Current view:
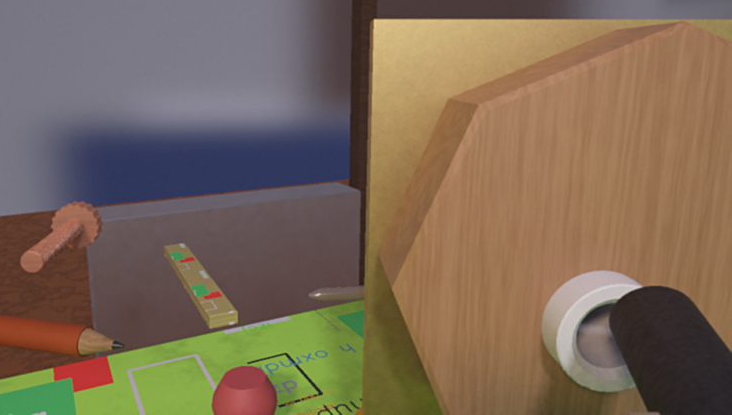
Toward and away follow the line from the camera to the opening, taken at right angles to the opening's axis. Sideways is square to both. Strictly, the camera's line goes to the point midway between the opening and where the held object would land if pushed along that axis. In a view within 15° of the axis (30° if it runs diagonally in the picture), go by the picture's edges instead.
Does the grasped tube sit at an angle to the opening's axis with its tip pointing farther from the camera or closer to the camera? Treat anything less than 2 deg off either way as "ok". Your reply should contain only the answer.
Farther
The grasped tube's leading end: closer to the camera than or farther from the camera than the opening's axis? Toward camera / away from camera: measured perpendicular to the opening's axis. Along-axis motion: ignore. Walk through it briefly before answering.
Tip at (653, 320), opening at (616, 339)
Gap along the axis ≈ 12.2 mm
Pushed straight in, it lands at (620, 297)
Its miss has a component of 26.8 px closer to the camera
Scale that way ≈ 3.89 px/mm
Offset = 26.8 / 3.89 = 6.9 mm
Answer: Closer
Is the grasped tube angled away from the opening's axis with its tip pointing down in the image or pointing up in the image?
Up
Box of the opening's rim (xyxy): [579, 306, 652, 372]
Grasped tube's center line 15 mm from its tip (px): (680, 366)
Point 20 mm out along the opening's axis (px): (671, 388)
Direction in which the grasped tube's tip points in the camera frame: [0.25, -0.32, 0.91]
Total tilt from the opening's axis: 16 deg
